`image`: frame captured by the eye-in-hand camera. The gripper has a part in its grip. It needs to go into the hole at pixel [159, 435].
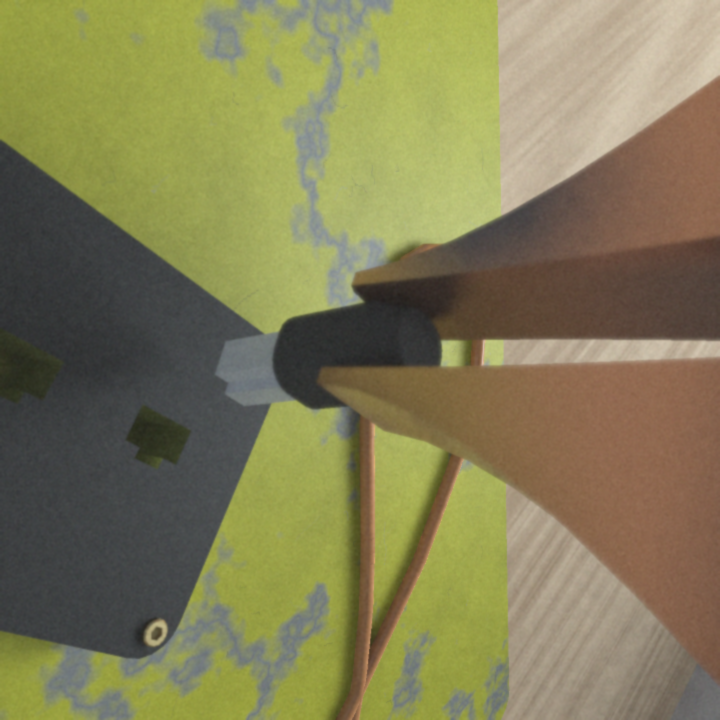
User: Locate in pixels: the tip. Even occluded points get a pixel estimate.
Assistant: (242, 372)

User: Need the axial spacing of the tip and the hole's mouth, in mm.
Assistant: 14.3 mm

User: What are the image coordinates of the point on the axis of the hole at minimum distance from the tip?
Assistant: (205, 444)

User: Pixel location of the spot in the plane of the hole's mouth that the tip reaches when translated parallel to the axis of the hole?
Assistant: (195, 368)

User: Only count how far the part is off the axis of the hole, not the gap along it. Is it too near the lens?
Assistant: No

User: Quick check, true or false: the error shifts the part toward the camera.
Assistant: False

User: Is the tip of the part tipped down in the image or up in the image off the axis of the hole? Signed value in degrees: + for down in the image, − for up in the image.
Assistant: 9

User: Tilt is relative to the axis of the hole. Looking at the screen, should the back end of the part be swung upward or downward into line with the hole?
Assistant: downward

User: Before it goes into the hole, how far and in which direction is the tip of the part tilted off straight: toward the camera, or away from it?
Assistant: 4° toward the camera
